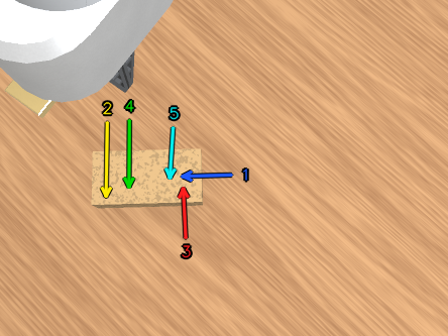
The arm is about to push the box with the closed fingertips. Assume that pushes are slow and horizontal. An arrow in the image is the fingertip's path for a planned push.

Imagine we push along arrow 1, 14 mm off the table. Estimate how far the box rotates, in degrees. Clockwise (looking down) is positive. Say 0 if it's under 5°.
0
